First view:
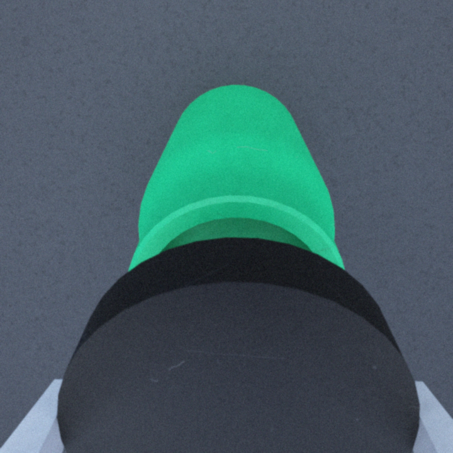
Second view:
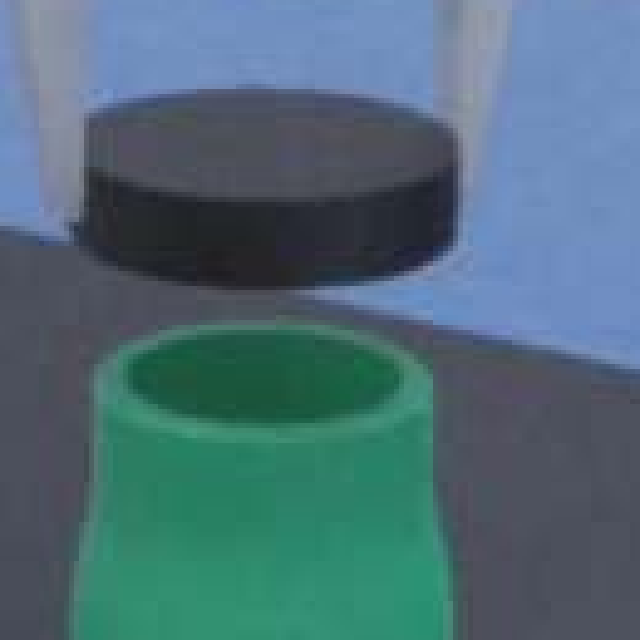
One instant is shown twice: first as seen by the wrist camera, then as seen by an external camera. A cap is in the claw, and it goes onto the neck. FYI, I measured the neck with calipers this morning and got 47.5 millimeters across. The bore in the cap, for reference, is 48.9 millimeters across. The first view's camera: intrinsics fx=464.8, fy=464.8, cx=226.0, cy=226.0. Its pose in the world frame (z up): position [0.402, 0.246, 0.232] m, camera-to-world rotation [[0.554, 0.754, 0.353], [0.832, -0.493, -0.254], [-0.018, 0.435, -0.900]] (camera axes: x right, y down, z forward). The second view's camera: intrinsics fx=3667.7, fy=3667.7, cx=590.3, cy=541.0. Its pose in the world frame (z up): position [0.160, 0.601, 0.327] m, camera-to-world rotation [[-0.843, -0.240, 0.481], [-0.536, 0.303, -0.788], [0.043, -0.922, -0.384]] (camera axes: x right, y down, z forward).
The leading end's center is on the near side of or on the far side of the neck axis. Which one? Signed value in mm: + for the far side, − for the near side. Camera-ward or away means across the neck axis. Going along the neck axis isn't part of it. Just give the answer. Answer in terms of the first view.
0.6
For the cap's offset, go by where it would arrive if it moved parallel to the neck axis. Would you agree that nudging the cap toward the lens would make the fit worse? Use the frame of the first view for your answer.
No
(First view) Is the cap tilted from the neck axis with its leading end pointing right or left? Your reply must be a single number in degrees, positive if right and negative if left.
0
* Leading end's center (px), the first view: (236, 373)
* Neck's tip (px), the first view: (236, 299)
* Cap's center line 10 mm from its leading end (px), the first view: (237, 419)
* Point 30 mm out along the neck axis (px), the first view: (236, 410)
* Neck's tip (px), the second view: (264, 375)
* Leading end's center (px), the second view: (264, 228)
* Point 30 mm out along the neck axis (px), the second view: (266, 169)
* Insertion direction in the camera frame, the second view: [-0.04, 0.92, 0.38]
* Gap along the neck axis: 21.3 mm
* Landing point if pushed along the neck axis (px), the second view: (262, 374)
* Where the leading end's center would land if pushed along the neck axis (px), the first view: (236, 302)
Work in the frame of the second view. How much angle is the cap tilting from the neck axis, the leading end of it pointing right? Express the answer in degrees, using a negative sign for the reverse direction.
0
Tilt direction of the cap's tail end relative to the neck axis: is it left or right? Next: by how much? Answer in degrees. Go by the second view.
0°
